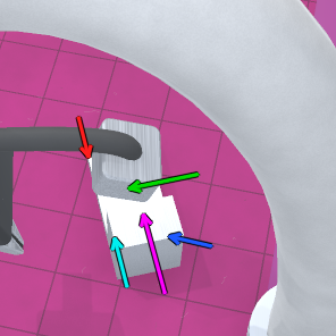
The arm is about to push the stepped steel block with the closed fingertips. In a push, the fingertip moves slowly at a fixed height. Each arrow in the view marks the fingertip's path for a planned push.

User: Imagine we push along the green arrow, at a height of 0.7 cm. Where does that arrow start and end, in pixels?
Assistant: From (197, 174) to (130, 188)

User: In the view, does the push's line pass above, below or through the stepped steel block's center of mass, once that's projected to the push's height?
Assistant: Above it

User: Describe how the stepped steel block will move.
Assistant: It slides, and turns counterclockwise by about 25° (seen from above).
